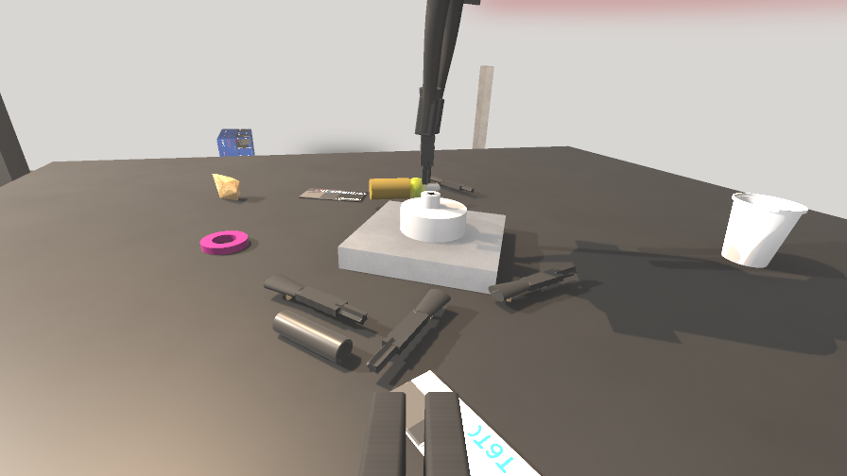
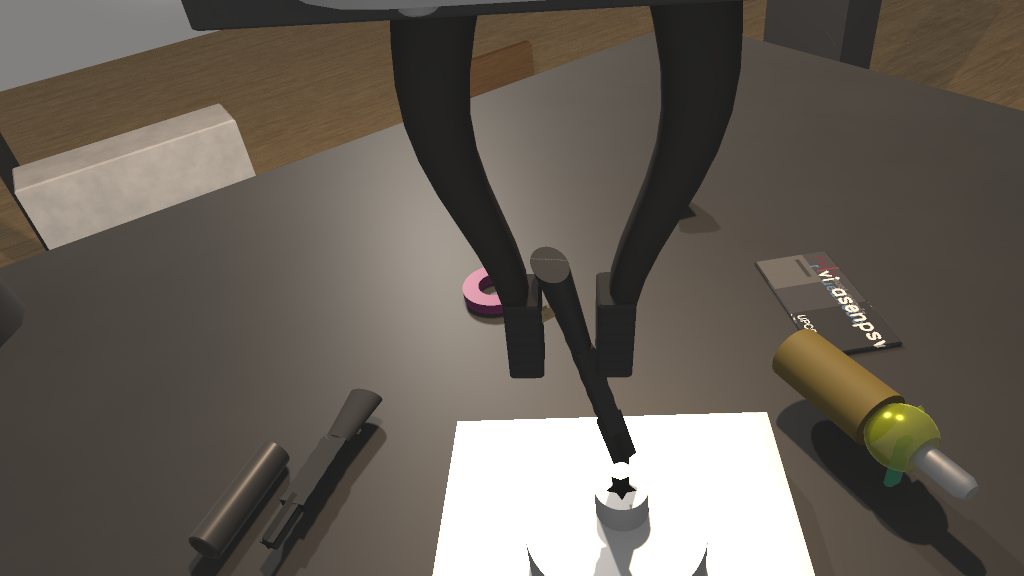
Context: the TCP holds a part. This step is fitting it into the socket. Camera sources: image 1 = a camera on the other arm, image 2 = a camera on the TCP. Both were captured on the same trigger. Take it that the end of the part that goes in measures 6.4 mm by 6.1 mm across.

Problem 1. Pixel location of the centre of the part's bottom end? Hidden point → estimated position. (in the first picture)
[425, 183]
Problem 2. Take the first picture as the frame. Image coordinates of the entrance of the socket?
[430, 193]
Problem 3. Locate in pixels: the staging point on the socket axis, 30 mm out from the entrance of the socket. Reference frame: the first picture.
[433, 150]
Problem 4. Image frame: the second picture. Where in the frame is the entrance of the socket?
[621, 486]
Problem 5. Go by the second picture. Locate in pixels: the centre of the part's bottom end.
[623, 455]
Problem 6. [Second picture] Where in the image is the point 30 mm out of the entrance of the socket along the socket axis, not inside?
[617, 403]
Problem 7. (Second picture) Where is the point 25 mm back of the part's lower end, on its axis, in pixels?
[598, 390]
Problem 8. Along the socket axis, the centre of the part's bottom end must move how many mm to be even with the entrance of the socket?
6.7 mm
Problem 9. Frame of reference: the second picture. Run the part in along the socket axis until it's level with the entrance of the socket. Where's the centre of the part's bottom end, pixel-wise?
[623, 472]
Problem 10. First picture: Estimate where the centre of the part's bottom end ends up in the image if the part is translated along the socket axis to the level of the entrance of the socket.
[425, 192]
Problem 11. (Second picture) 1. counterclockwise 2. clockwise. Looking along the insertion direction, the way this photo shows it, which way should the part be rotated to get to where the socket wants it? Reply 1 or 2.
2
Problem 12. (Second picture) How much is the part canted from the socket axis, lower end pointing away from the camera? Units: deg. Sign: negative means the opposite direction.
+3
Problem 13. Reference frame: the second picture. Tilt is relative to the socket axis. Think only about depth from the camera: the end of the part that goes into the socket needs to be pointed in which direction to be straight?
Toward the camera
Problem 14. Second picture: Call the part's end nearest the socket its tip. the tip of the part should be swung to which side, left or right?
left
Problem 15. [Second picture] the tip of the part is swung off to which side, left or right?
right
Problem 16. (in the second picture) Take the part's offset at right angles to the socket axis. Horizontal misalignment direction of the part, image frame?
right
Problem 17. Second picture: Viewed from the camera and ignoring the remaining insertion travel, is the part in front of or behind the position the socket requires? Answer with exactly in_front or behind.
behind
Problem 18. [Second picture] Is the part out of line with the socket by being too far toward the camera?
No
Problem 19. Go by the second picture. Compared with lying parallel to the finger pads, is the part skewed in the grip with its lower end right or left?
Right
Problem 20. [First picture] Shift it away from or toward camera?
Toward
